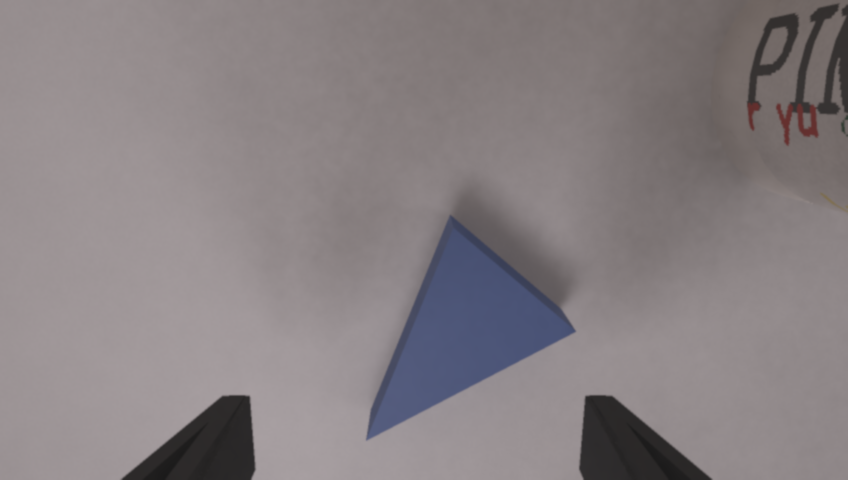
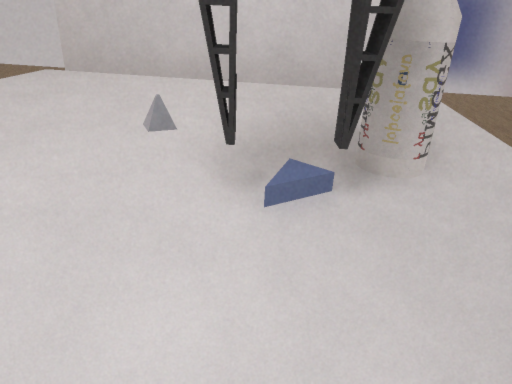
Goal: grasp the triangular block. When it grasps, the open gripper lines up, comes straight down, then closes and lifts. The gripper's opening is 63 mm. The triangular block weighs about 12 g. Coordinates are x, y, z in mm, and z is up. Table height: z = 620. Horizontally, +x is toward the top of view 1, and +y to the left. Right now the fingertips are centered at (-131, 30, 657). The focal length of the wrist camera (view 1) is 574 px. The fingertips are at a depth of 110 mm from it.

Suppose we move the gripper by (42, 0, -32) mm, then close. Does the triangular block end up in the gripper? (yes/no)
no
